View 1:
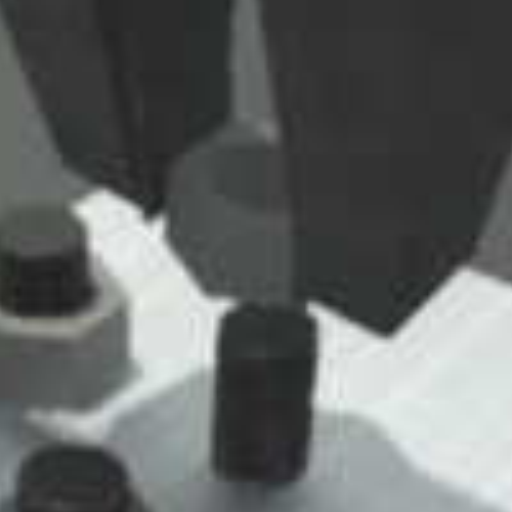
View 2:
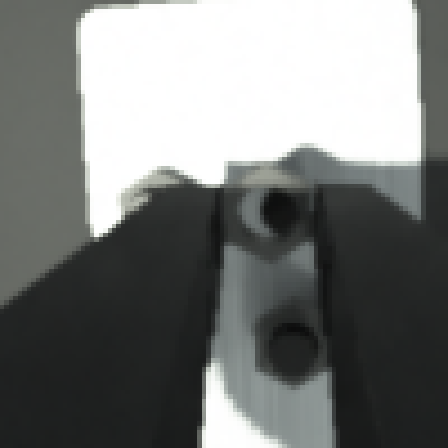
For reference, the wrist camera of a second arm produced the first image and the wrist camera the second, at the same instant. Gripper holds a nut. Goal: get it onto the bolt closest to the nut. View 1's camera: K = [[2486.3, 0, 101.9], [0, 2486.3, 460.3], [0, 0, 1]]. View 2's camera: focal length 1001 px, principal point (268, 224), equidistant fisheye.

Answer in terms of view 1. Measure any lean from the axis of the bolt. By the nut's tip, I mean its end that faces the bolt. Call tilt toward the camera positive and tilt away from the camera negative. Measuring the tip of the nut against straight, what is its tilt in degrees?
-4.6°

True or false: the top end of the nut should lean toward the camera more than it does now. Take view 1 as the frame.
False

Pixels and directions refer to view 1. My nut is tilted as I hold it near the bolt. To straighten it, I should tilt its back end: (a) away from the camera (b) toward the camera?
a

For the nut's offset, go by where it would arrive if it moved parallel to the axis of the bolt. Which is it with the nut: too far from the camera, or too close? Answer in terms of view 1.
Too far from the camera, 2 mm.

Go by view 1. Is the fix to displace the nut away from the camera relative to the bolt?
No

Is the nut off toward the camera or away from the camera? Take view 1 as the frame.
away from the camera

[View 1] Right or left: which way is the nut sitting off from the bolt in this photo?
left

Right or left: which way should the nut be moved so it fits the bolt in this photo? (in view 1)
right

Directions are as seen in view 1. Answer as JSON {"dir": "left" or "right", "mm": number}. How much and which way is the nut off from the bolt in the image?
{"dir": "left", "mm": 1}
